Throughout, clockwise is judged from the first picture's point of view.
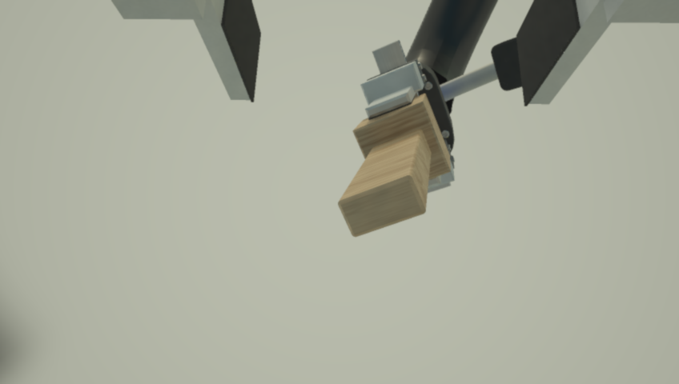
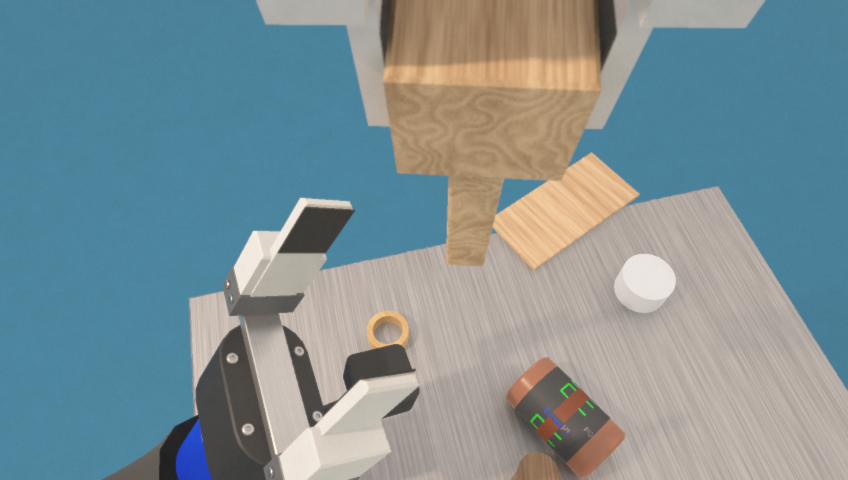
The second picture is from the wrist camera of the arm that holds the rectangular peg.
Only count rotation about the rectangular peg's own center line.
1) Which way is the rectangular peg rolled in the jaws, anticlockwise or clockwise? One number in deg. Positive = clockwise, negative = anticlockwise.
-2

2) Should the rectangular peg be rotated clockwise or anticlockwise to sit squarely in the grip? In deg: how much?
Clockwise, 2°
